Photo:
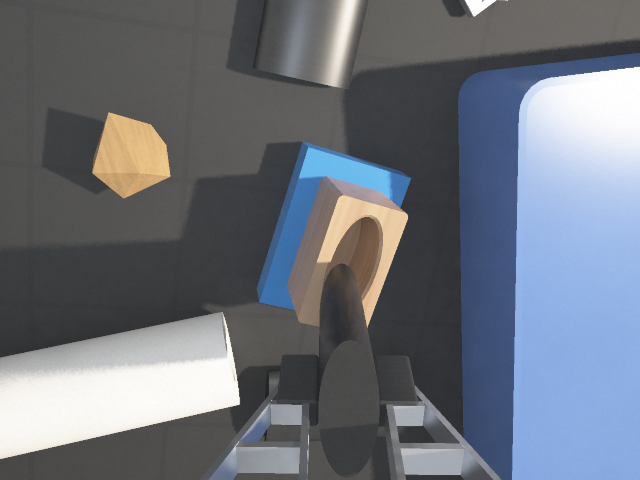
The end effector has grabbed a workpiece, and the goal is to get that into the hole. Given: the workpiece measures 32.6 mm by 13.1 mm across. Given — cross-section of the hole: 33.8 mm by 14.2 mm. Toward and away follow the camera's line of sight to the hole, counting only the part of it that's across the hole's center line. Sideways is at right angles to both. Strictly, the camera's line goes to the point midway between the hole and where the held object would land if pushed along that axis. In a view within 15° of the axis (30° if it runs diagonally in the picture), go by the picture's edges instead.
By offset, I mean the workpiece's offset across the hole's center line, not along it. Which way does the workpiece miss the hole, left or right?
left
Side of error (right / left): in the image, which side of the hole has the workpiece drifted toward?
Left
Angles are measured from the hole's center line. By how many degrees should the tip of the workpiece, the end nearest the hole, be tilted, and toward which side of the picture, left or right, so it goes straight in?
7° to the left
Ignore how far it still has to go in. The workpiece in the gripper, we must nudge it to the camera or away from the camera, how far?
To the camera, 9.8 mm.
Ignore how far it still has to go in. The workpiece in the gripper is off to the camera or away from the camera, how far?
Away from the camera, 9.8 mm.
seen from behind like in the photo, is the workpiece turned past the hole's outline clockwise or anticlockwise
anticlockwise
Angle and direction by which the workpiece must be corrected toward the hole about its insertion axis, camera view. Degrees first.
17° clockwise
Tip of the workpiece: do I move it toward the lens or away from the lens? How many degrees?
Toward the lens, 9°
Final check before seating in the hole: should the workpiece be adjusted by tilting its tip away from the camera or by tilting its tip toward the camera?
It should be adjusted by tilting its tip 9° toward the camera.
